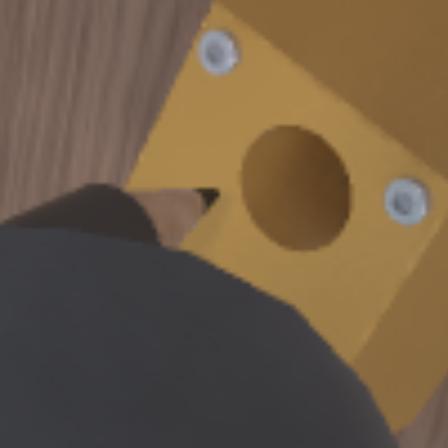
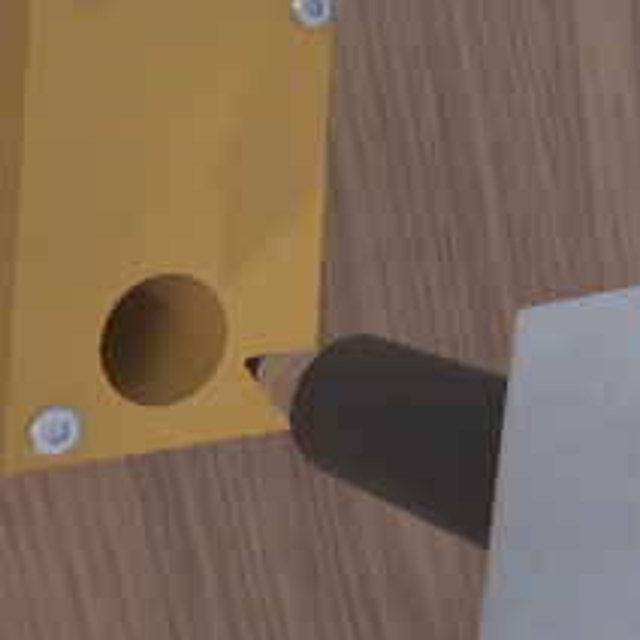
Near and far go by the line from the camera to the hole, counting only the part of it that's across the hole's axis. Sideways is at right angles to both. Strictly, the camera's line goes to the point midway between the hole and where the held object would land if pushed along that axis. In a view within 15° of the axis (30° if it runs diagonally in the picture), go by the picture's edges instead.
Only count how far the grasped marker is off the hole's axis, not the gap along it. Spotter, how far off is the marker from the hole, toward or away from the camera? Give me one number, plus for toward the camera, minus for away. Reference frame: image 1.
-1 mm

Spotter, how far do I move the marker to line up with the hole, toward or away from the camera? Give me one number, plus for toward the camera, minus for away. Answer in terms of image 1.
+1 mm

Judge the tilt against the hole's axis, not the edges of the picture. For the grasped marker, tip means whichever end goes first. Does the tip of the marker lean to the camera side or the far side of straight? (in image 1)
It leans to the far side, by 3.9°.

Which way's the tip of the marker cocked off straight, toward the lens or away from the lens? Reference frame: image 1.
Away

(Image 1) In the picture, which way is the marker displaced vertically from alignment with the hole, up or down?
Up

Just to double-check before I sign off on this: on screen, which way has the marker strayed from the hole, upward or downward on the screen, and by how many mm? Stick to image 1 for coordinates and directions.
Upward, 4 mm

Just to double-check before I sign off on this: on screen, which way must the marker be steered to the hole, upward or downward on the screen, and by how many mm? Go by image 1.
Downward, 4 mm
